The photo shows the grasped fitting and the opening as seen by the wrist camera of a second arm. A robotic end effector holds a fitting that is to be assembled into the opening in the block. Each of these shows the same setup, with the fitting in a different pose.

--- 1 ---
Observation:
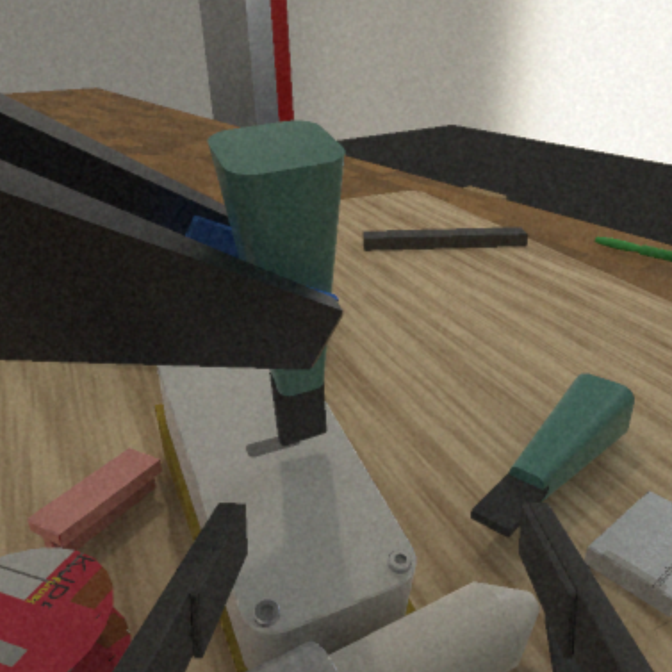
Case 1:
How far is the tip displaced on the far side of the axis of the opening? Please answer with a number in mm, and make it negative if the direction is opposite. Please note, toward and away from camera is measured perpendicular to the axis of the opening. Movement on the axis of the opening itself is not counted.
-1.5
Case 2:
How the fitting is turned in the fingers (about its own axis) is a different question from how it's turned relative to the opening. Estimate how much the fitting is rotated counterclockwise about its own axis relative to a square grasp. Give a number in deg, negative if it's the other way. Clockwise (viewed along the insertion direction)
0
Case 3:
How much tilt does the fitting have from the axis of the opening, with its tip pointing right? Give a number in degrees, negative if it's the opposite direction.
4
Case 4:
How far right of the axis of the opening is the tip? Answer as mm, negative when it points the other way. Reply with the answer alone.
8.5
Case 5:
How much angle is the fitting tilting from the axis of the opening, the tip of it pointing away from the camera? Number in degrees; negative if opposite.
1
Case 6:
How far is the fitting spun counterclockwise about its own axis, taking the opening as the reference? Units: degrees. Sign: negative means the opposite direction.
-1
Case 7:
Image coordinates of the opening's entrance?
(273, 444)

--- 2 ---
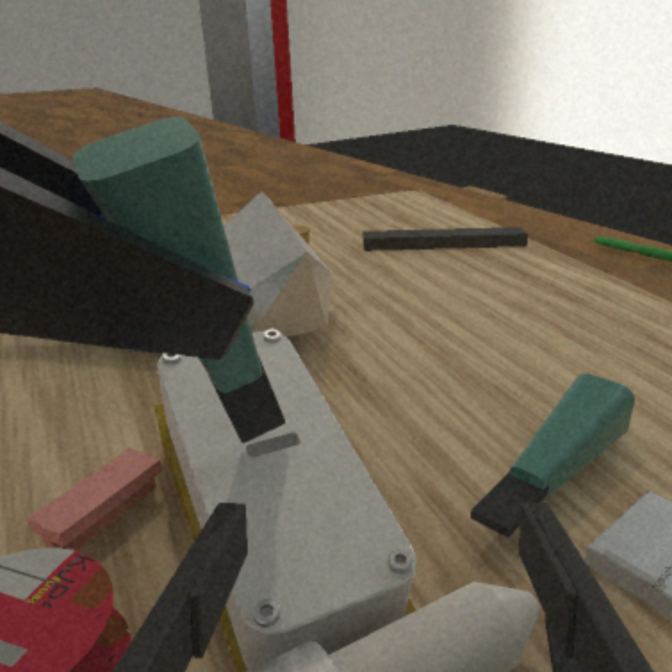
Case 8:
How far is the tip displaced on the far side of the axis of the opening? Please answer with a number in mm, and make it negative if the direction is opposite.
1.4
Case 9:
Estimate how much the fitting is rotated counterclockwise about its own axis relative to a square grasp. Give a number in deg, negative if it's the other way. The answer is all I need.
-1
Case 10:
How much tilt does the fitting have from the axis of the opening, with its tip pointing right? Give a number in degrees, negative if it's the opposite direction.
16
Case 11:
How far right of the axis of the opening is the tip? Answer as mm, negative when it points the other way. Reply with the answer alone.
-2.9
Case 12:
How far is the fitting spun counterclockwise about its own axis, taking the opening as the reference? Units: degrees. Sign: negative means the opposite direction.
0
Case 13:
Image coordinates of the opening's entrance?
(273, 444)

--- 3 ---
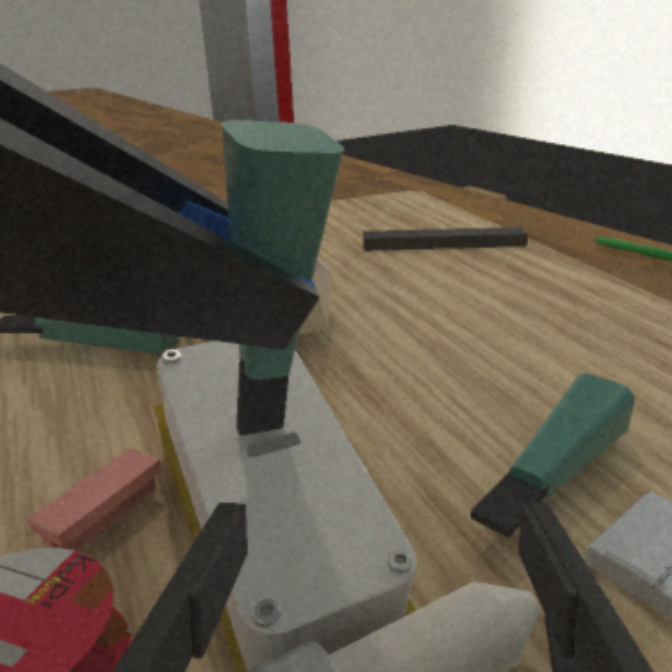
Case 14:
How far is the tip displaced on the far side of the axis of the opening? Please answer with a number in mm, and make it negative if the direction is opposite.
5.8
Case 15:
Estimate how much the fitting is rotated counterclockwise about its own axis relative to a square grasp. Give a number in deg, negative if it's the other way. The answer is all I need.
0
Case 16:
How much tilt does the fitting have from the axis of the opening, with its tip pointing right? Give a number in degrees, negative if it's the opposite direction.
-5
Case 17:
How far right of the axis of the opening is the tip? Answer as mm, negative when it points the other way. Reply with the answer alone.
-3.8
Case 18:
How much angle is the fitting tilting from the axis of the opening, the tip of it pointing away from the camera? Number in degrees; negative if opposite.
-6
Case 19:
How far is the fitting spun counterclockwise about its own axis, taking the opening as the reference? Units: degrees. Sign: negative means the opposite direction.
-1
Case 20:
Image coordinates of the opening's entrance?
(273, 444)

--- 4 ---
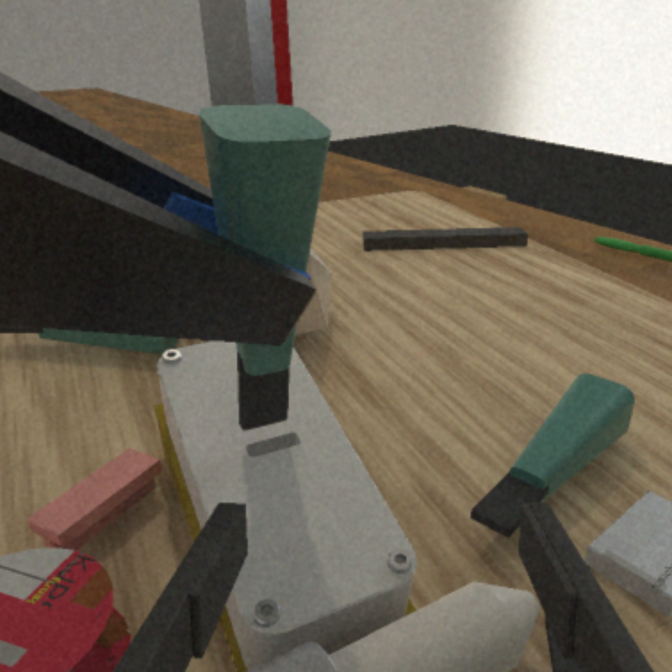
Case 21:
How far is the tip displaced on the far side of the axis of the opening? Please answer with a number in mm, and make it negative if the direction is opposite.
3.6
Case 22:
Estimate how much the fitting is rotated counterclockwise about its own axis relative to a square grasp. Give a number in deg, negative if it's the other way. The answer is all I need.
0
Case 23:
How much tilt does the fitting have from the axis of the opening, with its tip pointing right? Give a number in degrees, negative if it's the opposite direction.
-2
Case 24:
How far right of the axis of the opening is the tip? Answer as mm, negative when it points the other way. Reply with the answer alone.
-2.6
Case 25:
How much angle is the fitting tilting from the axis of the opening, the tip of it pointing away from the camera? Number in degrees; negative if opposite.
-2
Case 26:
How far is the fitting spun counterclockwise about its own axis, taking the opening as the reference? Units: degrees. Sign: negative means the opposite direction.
1
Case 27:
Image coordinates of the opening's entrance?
(273, 444)
